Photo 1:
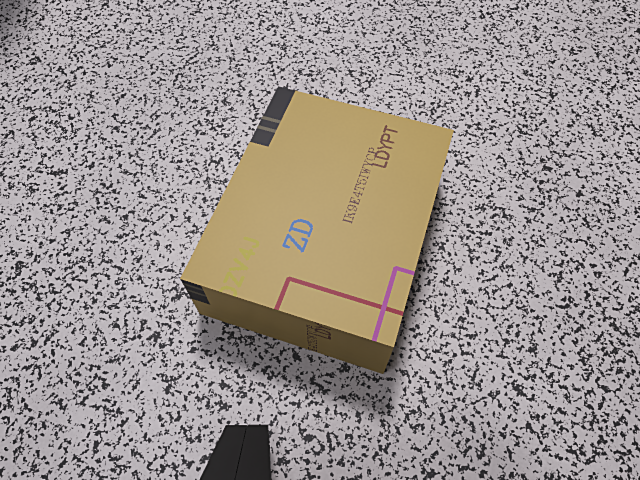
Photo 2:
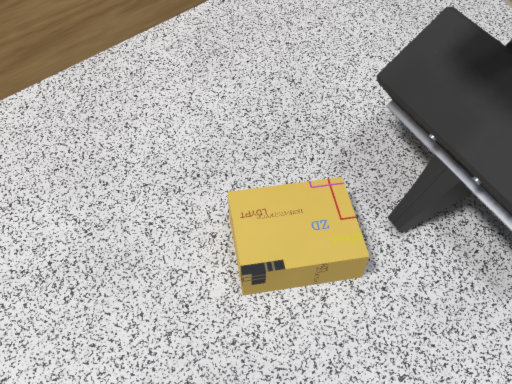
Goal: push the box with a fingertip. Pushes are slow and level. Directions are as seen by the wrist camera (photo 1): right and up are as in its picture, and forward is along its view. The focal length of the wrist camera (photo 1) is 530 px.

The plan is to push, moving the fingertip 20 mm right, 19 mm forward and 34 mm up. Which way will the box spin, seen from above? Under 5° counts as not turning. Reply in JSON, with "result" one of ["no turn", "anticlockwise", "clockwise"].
{"result": "anticlockwise"}

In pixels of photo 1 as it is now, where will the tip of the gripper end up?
(329, 290)

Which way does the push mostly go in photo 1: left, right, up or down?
up
